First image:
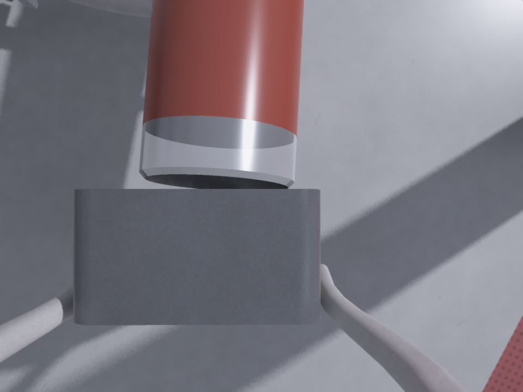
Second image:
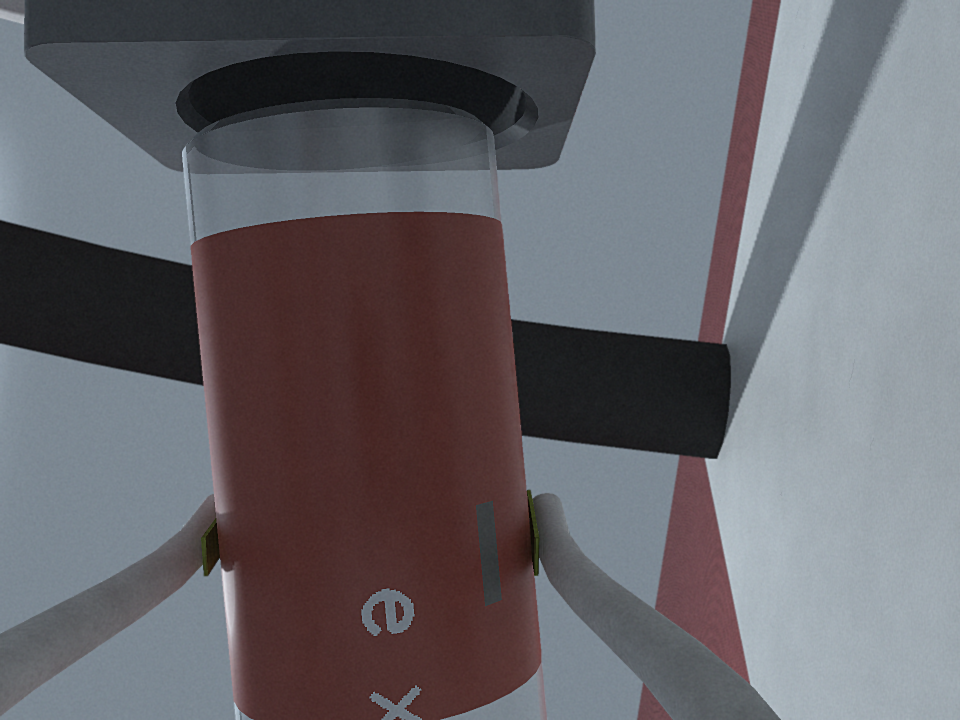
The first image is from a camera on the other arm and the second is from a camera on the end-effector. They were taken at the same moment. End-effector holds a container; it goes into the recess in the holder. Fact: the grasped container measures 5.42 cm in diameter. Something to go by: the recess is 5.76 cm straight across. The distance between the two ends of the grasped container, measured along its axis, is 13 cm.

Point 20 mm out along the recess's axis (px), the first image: x=211, y=136

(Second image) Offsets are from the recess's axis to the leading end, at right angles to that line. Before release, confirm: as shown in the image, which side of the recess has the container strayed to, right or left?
Left
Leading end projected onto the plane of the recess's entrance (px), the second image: x=340, y=125
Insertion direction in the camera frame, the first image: [0.00, 1.00, -0.01]
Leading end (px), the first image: x=217, y=184
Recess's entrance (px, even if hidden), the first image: x=211, y=191
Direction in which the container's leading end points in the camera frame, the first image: [-0.06, 0.99, -0.08]
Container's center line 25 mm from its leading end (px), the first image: x=221, y=114
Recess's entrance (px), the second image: x=361, y=120

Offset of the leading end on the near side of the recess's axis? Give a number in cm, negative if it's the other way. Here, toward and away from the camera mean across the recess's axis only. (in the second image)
-0.3

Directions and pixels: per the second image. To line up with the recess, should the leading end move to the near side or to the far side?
Near side
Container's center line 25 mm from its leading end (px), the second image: x=354, y=280
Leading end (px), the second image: x=340, y=139
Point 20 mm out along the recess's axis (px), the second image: x=363, y=234
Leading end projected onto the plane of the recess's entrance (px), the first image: x=217, y=191

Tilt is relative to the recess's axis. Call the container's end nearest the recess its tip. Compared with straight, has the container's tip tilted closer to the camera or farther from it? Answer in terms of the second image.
Closer to the camera.
